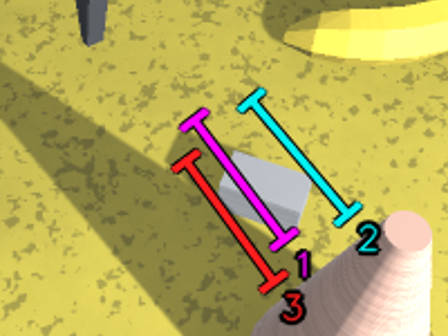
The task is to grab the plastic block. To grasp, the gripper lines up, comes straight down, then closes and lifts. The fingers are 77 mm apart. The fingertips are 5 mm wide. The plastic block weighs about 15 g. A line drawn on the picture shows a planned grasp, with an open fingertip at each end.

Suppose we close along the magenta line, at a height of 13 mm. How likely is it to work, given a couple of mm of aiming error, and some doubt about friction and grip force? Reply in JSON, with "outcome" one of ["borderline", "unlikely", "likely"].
{"outcome": "unlikely"}
